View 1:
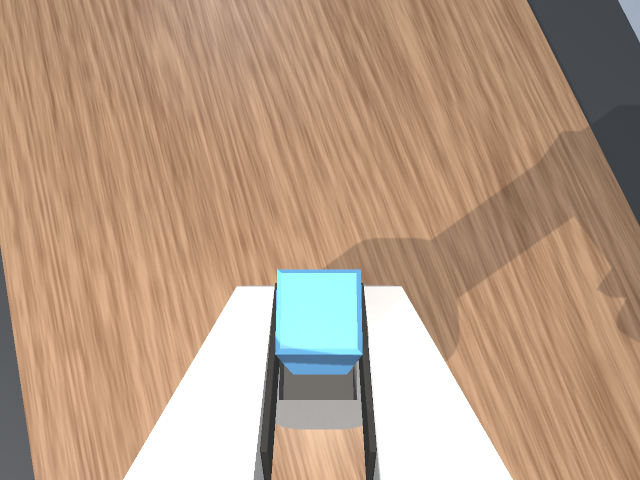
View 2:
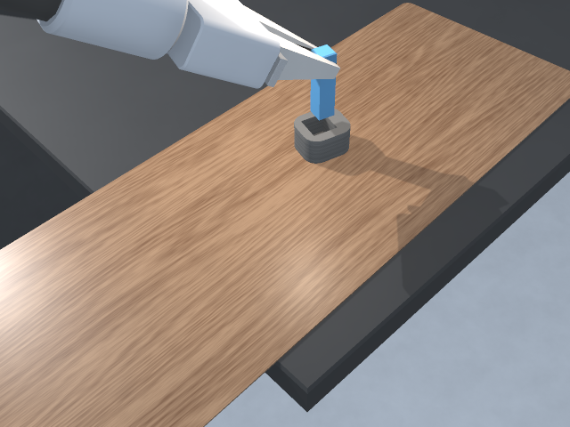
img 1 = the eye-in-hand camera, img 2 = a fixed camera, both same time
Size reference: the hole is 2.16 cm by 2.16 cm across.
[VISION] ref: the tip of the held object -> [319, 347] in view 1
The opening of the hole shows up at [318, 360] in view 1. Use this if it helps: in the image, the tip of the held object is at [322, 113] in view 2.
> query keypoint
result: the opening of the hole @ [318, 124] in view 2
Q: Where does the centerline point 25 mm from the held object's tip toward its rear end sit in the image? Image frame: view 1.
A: [319, 335]
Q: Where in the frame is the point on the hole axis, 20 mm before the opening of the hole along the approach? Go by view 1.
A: [317, 353]
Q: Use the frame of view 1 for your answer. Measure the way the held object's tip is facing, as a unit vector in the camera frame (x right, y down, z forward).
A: [0.00, 0.29, 0.96]
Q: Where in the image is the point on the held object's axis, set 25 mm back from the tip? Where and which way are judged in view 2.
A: [322, 88]
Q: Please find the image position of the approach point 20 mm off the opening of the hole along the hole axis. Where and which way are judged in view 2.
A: [319, 104]
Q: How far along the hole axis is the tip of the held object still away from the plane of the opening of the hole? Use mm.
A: 10.3 mm
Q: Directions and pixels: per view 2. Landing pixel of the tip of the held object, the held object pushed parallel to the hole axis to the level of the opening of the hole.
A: [321, 123]
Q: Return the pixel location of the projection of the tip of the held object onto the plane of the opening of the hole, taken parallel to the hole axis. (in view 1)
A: [320, 350]
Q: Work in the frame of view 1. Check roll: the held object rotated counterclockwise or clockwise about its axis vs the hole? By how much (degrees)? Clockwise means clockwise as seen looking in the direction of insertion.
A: 0°
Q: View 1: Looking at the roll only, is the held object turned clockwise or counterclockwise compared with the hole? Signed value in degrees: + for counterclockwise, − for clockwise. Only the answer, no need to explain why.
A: 0
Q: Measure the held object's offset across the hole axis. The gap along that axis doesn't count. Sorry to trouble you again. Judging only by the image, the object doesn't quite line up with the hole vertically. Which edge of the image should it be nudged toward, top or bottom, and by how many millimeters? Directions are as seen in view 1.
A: Bottom, 2.6 mm
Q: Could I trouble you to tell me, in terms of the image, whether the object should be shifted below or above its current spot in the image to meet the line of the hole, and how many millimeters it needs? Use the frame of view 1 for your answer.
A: Below, 2.6 mm
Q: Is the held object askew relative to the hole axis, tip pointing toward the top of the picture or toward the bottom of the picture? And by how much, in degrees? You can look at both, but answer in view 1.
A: 0°
